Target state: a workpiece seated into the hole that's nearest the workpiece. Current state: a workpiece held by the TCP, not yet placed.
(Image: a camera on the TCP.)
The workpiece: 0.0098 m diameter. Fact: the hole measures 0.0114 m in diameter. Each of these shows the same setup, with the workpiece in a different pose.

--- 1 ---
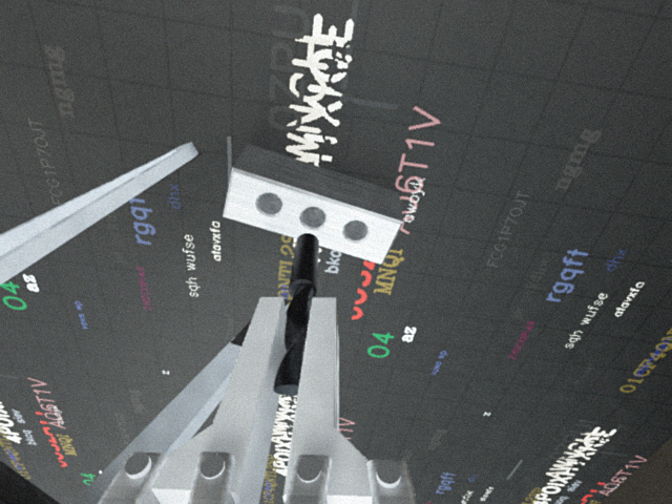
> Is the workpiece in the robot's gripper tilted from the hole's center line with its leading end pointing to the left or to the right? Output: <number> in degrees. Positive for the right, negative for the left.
-3
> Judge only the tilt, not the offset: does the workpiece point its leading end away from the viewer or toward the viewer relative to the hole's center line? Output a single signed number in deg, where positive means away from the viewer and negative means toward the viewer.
+3
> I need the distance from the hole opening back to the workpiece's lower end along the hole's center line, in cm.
2.37 cm

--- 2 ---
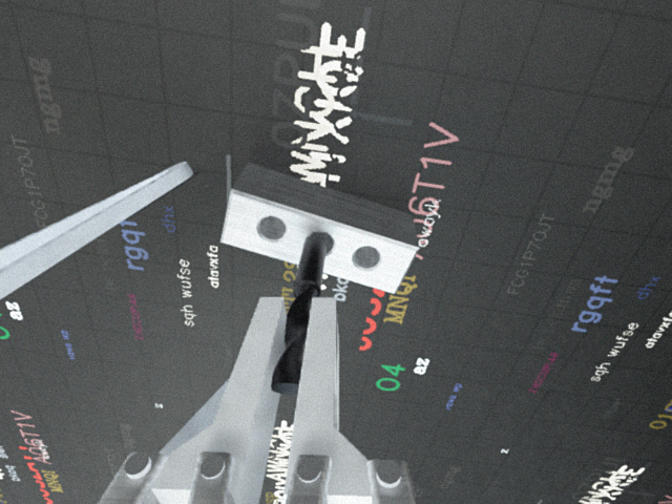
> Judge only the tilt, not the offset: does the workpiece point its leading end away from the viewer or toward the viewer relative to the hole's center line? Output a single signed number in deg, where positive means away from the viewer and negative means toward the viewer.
+2
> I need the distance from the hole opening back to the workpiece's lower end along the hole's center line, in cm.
0.24 cm
